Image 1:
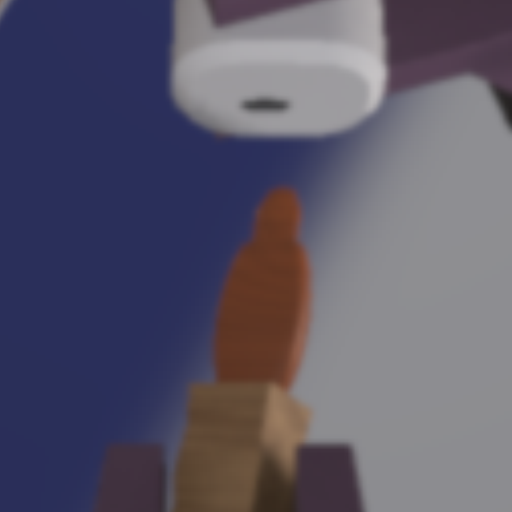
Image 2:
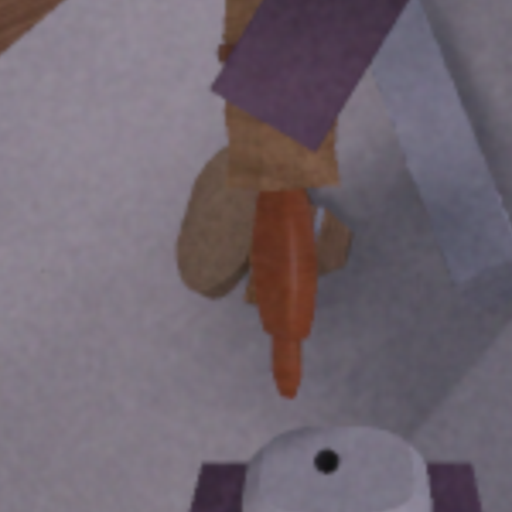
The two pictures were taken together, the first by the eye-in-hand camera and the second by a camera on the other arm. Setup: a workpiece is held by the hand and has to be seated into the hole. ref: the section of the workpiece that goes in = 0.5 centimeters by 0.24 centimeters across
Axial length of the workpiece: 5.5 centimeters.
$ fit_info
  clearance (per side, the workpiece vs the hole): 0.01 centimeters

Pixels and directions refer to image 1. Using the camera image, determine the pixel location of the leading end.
[282, 190]
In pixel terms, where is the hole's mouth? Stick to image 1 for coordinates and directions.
[265, 105]
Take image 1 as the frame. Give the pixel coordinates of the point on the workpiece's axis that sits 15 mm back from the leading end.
[260, 335]
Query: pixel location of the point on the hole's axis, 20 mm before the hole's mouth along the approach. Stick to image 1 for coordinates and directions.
[266, 293]
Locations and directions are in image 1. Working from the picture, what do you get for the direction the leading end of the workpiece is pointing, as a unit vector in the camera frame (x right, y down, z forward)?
[0.14, -0.81, 0.56]
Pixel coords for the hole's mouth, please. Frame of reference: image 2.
[327, 461]
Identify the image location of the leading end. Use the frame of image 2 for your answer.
[287, 395]
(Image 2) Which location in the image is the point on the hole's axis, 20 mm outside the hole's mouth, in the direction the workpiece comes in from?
[329, 269]
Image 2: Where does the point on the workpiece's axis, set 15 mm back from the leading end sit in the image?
[283, 243]
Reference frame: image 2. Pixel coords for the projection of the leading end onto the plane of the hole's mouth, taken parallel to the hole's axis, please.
[286, 469]
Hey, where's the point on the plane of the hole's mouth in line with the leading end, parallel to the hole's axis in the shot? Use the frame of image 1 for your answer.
[281, 123]
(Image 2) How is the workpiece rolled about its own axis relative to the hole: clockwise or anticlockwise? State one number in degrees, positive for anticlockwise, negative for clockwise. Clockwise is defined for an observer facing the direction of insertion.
+29
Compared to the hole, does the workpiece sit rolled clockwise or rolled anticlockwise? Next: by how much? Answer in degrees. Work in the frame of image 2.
anticlockwise, 29 degrees
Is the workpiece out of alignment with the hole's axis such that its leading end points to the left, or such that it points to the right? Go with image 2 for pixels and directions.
right
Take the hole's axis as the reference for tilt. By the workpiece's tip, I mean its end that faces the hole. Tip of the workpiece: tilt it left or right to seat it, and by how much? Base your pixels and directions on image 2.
Left by 2°
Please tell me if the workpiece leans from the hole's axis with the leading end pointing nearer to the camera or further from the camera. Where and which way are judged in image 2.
nearer
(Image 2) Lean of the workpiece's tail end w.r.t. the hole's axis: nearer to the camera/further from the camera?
further
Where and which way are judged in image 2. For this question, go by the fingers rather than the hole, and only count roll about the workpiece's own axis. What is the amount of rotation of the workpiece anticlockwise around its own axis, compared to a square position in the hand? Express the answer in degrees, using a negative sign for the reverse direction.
+29
